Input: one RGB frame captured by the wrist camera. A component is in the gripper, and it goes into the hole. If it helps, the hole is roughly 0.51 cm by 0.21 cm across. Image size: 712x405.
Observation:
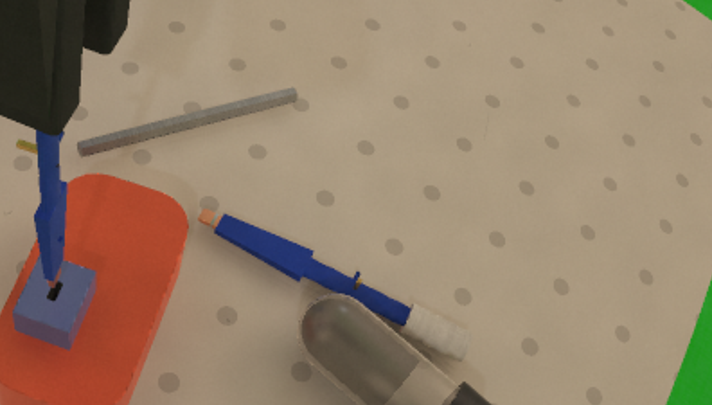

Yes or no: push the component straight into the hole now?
Yes. It's lined up and straight, so guide it straight in.
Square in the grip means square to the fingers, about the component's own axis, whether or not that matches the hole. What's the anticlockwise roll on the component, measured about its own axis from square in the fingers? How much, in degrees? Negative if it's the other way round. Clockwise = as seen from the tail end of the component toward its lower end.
4
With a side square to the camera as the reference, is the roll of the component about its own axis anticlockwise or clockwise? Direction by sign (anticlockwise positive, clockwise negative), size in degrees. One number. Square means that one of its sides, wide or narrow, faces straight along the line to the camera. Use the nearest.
-25
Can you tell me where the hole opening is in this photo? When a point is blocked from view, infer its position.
(54, 290)
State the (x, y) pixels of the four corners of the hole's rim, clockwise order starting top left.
(54, 280), (62, 283), (54, 301), (46, 298)
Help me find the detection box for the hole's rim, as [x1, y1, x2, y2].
[46, 280, 62, 301]
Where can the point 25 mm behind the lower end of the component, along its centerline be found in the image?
(52, 225)
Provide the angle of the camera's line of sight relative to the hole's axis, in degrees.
27
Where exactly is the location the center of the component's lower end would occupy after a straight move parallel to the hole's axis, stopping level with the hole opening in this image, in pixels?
(55, 290)
